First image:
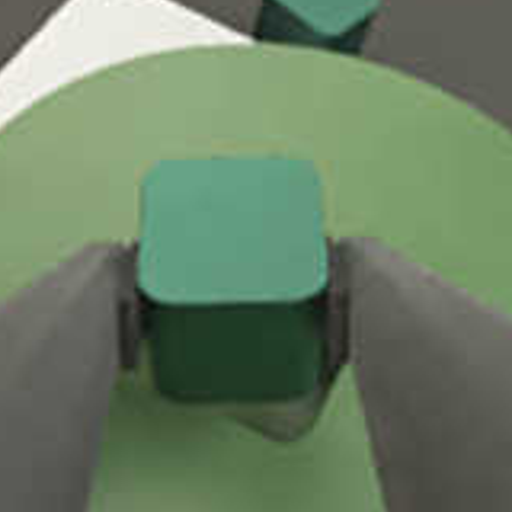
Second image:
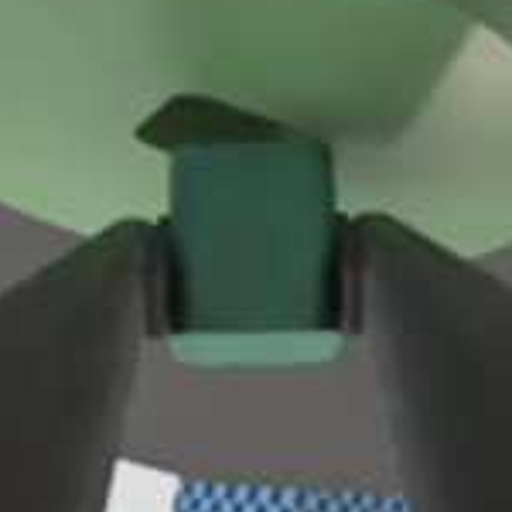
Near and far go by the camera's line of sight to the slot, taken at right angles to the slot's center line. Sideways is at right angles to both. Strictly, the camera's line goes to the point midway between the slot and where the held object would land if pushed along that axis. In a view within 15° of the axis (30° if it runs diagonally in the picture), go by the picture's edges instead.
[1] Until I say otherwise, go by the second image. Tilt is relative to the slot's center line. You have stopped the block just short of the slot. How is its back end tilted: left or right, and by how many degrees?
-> Right, 12°
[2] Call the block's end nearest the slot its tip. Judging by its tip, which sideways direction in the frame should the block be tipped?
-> Right
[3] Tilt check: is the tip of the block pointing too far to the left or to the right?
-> left
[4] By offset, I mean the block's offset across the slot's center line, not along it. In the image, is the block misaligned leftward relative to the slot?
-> No
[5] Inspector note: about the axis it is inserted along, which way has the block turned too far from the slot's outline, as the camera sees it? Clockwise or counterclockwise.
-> counterclockwise
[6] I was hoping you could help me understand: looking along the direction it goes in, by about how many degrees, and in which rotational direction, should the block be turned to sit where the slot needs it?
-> 27° clockwise
